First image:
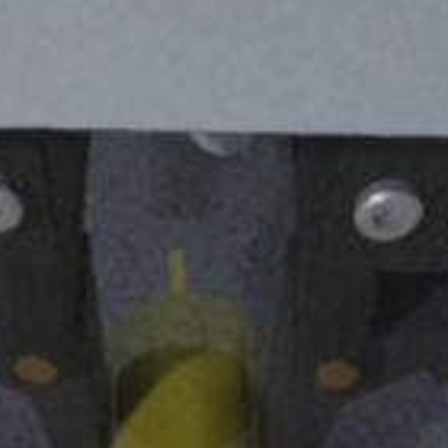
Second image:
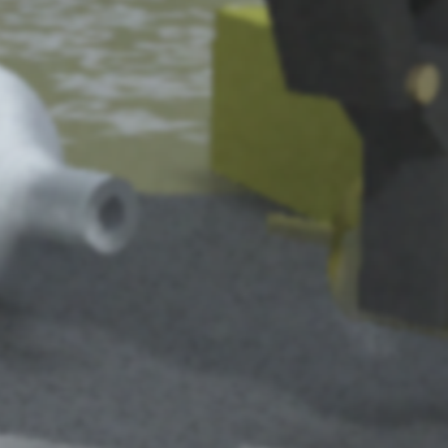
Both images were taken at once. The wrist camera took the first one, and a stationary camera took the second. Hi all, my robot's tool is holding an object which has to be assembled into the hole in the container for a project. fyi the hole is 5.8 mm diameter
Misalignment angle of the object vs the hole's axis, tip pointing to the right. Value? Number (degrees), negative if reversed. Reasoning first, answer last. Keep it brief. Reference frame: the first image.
Tip at (175, 255)
30 mm back along its center line: (184, 416)
If it were straight, that would be at (141, 408)
The difference has a component of 43.3 px to the right
At about 6.98 px/mm, that's 43.3 / 6.98 = 6.2 mm
Its back end leans asin(6.2 / 30) = 12° that way, so its tip points to the left
=> -12
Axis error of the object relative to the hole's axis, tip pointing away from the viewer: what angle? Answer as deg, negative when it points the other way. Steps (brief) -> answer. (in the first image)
If it were straight, the object would be seen about 46° from end-on
It's seen about 48° from end-on
Its back end leans 48 - 46 = 2° away from the viewer, so its tip points toward the viewer
=> -2
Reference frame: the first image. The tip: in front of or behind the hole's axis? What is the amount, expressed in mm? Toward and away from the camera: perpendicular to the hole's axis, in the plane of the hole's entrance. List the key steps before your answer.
The first image: tip at (175, 255), hole at (222, 127)
The second image: tip at (270, 224), hole at (112, 214)
Let g be the gap along the axis, d the offset away from the first image's camera, and s the offset to the right in the first image
s ≈ -3.4 mm
In the first image it looks 19.9 mm out along the axis: 0.62 g + 0.79 d + 0.01 s = 19.9
In the second image it looks -3.4 mm across the axis (down is positive): 0.99 d - 0.13 s = -3.4
Solving: g = 37.1 mm, d = -3.9 mm
=> in front, 3.9 mm
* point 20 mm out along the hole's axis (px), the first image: (207, 203)
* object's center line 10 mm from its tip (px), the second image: (329, 235)
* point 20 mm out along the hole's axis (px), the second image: (201, 233)
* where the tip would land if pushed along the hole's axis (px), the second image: (99, 190)
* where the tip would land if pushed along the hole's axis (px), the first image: (207, 105)
